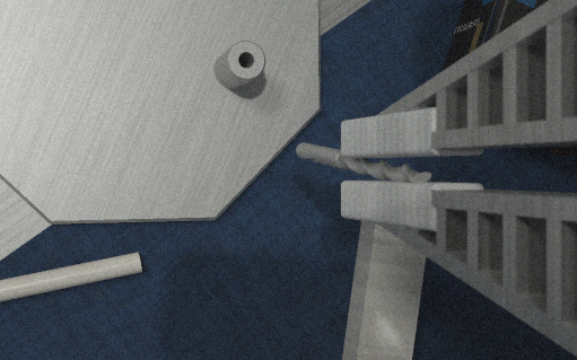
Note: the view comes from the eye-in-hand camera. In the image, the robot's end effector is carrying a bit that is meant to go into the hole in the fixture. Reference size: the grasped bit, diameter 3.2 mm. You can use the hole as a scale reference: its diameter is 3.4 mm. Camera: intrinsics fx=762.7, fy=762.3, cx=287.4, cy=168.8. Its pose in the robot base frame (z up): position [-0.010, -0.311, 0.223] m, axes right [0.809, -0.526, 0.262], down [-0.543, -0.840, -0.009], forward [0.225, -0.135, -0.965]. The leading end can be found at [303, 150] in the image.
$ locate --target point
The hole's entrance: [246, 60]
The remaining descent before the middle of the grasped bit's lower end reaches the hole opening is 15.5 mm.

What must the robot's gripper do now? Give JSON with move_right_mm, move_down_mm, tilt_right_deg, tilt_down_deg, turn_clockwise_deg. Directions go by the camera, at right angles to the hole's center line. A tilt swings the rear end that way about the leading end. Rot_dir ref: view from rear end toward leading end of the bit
{"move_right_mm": -8.3, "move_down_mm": -20.2, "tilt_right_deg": -1, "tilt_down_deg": -6, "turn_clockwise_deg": 0}
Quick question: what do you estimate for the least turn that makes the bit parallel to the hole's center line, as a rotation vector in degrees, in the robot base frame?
[-5, 2, 0]
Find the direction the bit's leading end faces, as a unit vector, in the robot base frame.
[0.04, 0.09, -0.99]
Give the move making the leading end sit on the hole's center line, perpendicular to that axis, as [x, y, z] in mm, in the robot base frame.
[4.0, 21.5, 0.0]
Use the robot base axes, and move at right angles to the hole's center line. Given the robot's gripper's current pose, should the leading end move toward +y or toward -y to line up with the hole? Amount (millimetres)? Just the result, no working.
+y, 21.5 mm
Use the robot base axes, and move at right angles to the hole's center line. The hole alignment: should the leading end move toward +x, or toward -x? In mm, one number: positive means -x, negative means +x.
-4.0
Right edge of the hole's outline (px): [254, 60]
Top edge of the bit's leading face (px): [303, 142]
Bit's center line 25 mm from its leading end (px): [346, 160]
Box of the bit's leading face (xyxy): [295, 142, 310, 158]
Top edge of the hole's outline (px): [246, 52]
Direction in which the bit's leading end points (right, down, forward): [-0.28, -0.09, 0.96]
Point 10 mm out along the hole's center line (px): [256, 53]
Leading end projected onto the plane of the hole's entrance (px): [283, 152]
